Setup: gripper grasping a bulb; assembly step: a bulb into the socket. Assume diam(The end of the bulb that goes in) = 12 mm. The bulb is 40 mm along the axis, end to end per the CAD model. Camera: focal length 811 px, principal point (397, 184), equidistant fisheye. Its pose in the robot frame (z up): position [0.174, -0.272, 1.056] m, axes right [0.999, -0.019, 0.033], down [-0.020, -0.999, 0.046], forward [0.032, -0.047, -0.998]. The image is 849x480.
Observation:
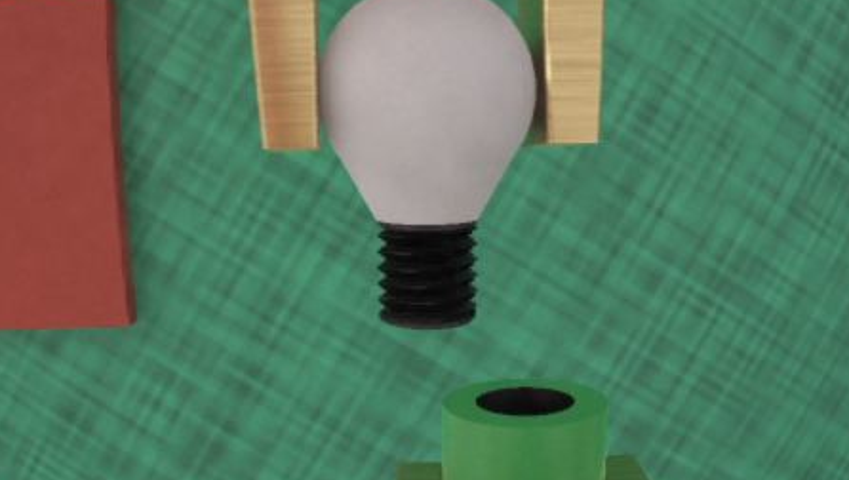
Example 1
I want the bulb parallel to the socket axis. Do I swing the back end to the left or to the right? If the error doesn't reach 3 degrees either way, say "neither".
neither

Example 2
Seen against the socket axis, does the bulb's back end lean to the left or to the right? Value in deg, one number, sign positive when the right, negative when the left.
0.8

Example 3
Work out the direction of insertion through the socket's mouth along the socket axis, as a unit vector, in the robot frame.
[0.00, -1.00, 0.02]

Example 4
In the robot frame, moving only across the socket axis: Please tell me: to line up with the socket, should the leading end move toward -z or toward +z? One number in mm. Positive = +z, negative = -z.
-5.2

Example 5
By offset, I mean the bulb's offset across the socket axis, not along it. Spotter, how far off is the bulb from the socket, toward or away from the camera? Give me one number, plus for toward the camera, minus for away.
+6.8 mm

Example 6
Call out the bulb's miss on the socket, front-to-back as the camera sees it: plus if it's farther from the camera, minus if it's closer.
-6.8 mm

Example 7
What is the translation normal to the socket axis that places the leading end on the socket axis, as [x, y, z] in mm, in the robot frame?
[12.9, -0.1, -5.2]

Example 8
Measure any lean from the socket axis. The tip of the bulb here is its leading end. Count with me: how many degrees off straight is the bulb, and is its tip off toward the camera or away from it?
2.6 degrees, away from the camera.

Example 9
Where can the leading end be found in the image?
(427, 318)

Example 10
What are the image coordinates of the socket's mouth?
(525, 400)

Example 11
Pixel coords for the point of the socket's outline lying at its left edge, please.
(475, 401)

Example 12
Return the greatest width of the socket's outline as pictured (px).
99 px

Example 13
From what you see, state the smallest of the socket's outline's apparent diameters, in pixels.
29 px

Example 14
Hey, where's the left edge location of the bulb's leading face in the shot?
(379, 317)

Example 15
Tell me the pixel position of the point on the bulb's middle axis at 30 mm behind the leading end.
(425, 63)

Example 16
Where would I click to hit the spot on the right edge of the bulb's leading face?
(475, 318)

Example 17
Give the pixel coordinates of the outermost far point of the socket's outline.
(522, 387)

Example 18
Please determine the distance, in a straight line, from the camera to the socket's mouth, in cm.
10.7 cm

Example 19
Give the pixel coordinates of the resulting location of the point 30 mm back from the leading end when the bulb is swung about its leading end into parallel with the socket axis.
(423, 65)

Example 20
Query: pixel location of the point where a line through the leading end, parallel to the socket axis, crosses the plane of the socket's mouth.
(428, 417)
